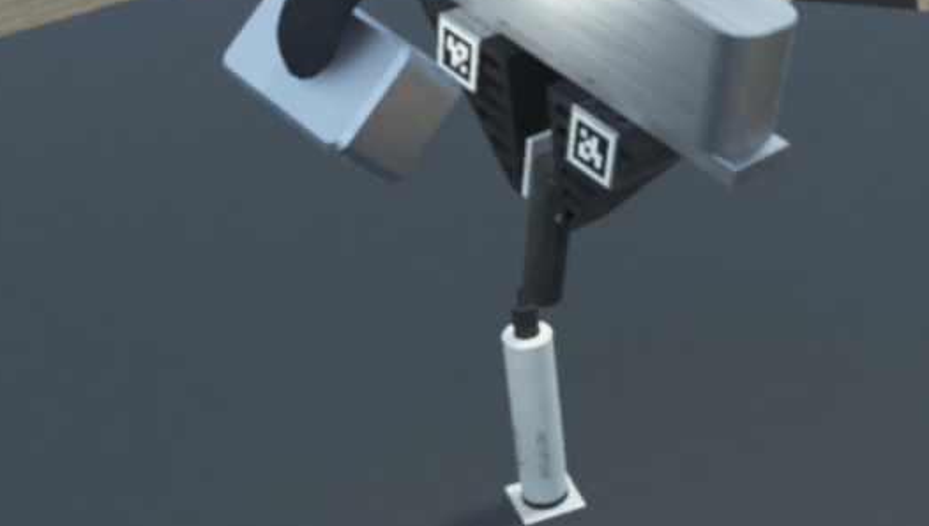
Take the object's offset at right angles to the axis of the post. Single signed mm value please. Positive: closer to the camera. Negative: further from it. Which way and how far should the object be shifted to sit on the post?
-11.7

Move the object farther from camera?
Yes

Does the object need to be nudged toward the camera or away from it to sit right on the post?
Away from it

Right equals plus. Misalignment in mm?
5.6 mm

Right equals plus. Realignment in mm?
-5.6 mm

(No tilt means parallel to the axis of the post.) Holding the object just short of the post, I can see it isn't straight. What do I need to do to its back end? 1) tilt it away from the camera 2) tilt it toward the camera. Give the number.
1

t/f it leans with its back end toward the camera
true

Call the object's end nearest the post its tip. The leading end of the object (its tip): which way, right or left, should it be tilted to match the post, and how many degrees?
Right, 9°

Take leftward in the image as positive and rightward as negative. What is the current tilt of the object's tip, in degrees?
9°
